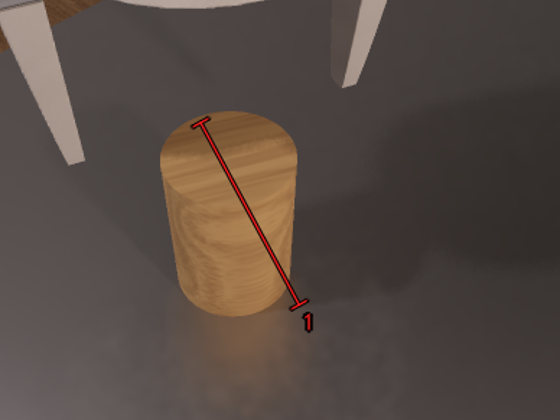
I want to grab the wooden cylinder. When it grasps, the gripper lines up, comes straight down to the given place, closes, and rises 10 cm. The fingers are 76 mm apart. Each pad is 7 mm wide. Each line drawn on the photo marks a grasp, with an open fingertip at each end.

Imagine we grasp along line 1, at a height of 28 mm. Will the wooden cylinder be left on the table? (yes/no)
no
